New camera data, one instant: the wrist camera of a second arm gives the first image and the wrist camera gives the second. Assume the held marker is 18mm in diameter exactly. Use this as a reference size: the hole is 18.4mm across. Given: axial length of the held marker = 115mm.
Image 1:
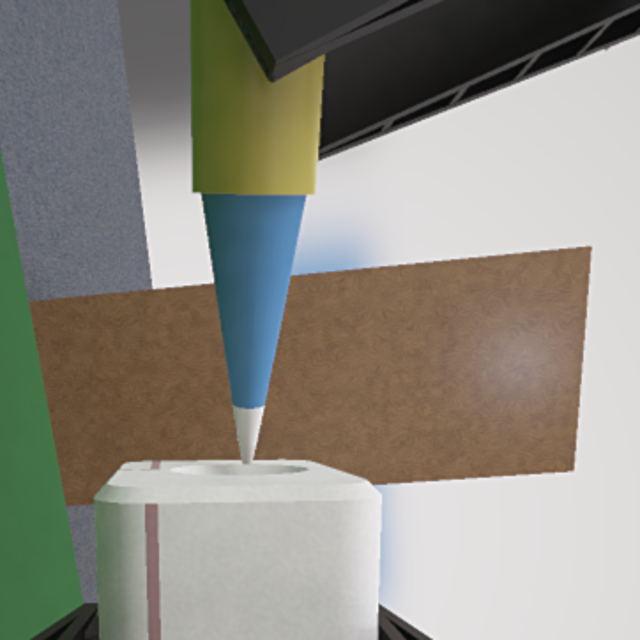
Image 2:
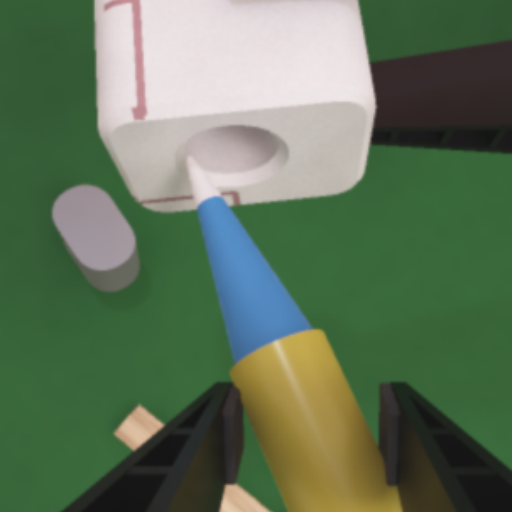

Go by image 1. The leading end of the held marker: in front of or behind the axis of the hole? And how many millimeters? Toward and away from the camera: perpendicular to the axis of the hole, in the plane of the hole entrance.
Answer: behind, 8.2 mm
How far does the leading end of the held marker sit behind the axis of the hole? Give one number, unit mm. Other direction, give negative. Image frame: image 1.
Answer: 8.2
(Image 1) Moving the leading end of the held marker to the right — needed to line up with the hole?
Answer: no
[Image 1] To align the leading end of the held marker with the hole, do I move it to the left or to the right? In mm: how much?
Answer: left, 1.2 mm
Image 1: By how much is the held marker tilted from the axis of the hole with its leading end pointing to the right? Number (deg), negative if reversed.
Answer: -1
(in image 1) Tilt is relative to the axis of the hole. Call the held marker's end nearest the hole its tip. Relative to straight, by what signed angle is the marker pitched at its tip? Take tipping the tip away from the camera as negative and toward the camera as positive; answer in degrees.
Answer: -17°
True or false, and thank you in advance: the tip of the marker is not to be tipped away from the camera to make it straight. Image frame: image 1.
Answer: True
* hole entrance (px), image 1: (239, 469)
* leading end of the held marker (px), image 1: (246, 462)
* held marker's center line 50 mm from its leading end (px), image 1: (255, 131)
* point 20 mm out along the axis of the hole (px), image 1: (239, 342)
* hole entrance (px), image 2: (232, 158)
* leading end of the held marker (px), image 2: (189, 158)
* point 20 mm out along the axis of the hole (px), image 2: (241, 252)
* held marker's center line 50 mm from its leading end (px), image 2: (295, 394)
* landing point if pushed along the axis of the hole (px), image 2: (189, 157)
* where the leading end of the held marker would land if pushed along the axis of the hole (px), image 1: (247, 465)
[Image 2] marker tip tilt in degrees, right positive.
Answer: -17
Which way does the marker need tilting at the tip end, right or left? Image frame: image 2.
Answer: Right
